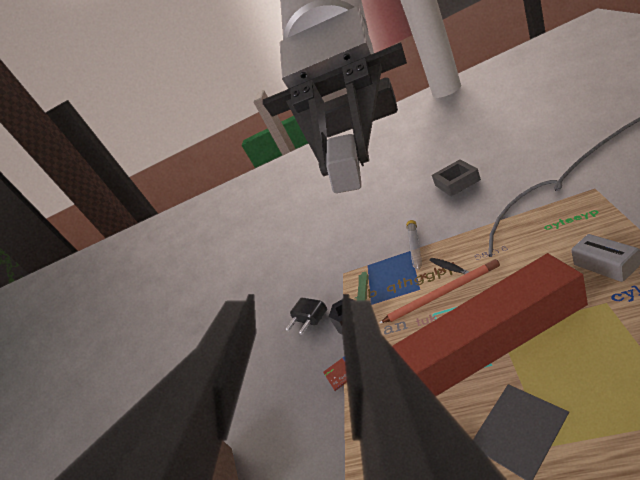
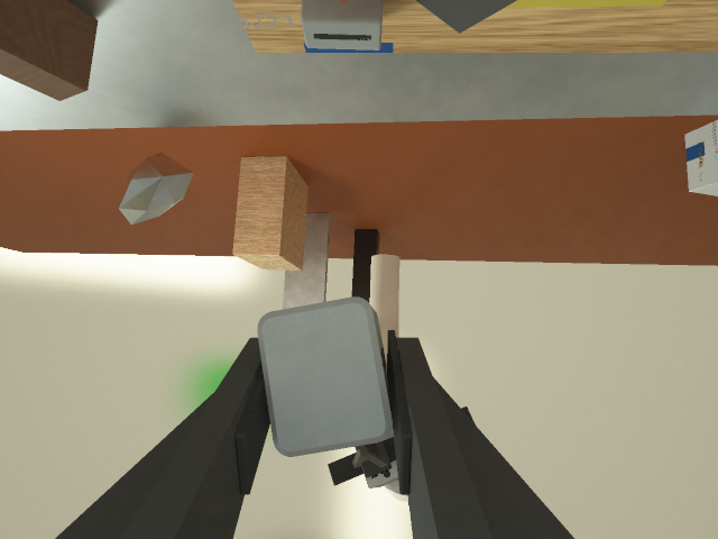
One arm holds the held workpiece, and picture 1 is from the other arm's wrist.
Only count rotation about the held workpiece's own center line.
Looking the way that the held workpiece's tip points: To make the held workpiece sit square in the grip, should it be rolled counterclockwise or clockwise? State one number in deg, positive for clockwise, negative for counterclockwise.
+10

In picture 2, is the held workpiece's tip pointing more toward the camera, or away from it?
Away

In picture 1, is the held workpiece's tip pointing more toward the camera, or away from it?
Toward
